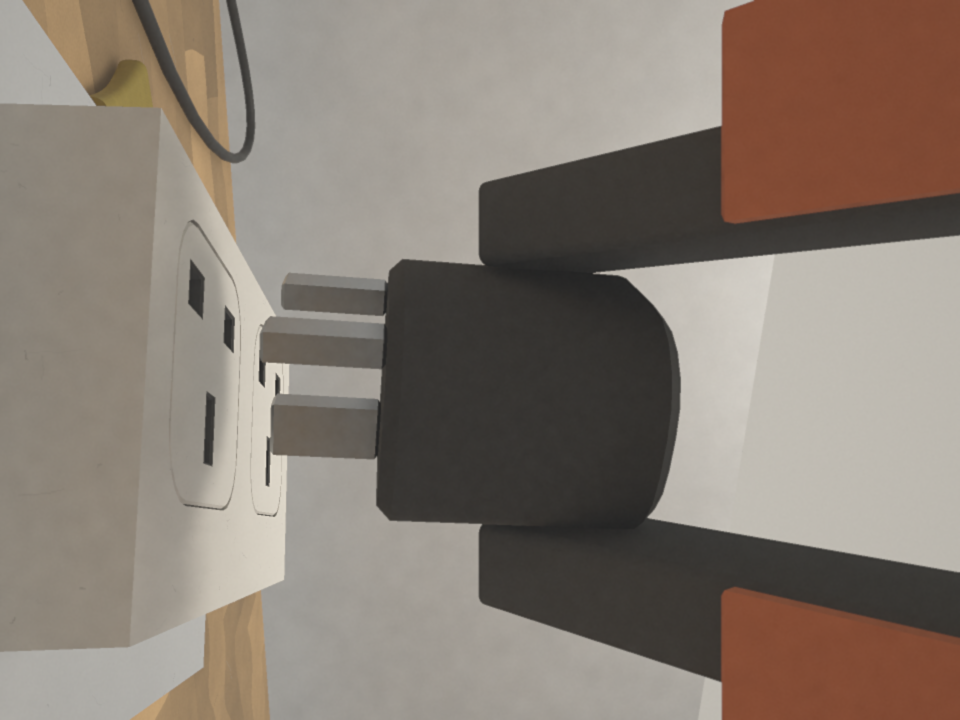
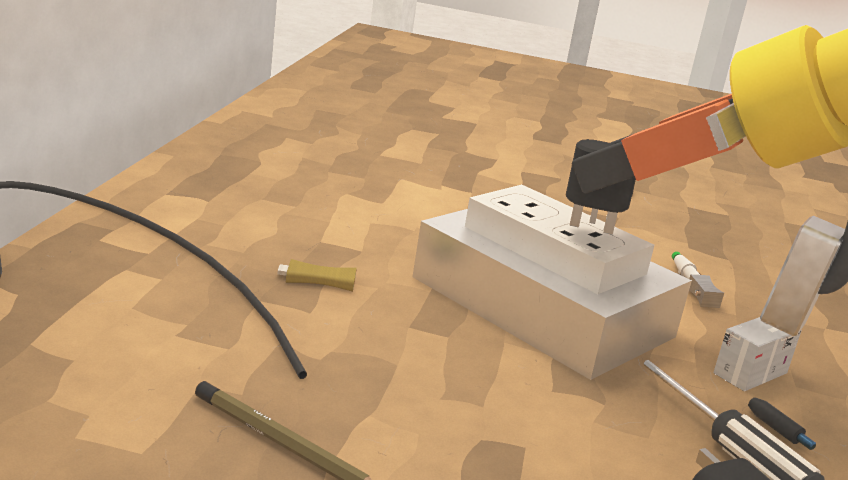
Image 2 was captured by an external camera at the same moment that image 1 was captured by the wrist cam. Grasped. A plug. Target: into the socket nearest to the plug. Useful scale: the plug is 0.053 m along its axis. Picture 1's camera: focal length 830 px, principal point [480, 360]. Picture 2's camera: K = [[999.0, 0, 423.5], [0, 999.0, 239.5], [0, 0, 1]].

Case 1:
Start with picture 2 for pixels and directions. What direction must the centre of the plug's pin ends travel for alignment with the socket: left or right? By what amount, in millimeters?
left, 0.4 mm
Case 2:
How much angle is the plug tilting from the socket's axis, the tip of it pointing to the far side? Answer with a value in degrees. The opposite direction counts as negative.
-3.9
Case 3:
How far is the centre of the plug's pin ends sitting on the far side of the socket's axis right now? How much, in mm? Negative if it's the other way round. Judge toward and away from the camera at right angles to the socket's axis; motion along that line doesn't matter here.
-0.2
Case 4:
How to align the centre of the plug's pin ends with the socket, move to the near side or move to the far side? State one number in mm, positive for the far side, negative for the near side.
0.2
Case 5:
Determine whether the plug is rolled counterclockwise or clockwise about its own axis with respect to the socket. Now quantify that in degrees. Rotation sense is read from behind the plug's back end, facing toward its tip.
counterclockwise, 32.2°
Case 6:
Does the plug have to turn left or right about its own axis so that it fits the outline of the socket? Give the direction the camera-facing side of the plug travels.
left
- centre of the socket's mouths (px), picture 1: [211, 376]
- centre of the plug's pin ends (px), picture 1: [272, 376]
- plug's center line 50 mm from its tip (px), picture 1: [613, 395]
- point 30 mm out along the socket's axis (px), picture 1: [423, 375]
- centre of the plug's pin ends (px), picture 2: [591, 225]
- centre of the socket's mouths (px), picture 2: [588, 236]
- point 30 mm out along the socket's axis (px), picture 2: [598, 194]
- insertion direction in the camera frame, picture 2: [-0.14, 0.90, 0.40]
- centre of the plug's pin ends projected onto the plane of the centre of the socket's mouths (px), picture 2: [589, 236]
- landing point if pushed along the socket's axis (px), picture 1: [211, 376]
